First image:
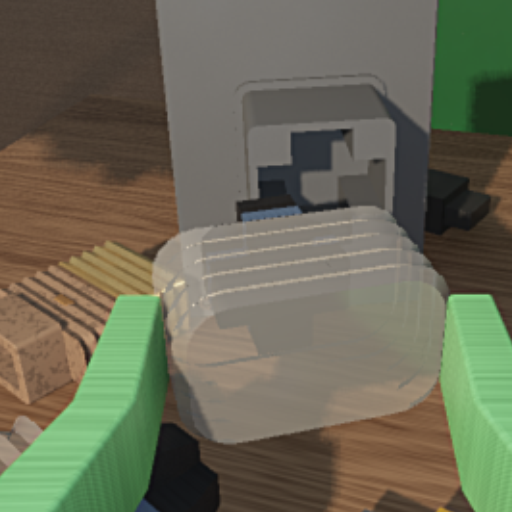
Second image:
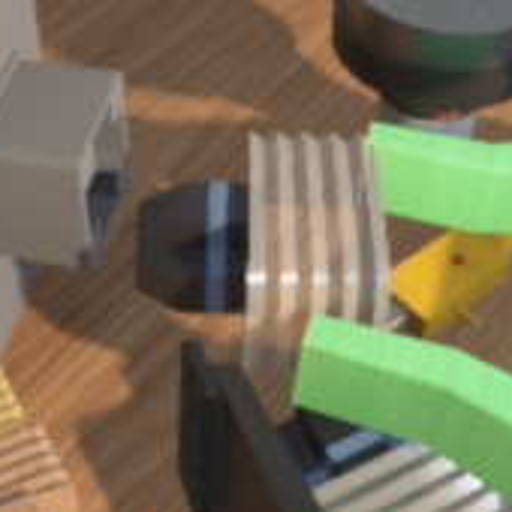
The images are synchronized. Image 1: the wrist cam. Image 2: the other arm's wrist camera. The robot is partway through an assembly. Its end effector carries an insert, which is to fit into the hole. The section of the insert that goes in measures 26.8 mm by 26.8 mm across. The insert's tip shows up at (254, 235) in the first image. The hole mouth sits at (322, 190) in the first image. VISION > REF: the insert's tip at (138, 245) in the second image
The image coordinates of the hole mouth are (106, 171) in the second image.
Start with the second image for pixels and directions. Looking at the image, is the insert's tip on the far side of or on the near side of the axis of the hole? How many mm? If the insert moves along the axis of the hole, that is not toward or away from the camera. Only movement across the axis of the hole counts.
8.3 mm to the near side
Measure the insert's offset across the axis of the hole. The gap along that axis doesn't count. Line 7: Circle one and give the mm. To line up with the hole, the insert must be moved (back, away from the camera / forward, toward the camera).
Back, away from the camera, 8.3 mm
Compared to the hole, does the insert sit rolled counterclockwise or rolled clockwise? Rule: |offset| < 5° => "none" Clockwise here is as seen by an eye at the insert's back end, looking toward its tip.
none
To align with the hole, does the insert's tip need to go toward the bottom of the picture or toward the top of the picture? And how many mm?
14.9 mm up
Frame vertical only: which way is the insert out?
Toward the bottom
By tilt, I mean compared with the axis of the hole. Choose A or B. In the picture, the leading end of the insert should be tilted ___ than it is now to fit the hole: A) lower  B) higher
B
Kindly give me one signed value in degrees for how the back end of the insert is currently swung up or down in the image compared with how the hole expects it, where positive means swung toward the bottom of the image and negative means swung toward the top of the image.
-6.7°
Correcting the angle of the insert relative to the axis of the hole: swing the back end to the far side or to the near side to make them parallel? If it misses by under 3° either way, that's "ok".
near side
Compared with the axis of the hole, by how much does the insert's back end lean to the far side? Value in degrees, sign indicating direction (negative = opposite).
7.1
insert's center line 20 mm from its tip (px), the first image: (277, 280)
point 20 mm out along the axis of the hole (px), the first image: (334, 230)
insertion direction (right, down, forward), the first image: [-0.09, -0.52, 0.85]
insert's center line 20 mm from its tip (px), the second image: (234, 248)
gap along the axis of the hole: 11.5 mm
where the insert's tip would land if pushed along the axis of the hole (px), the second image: (86, 237)
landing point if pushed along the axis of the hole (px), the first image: (251, 212)
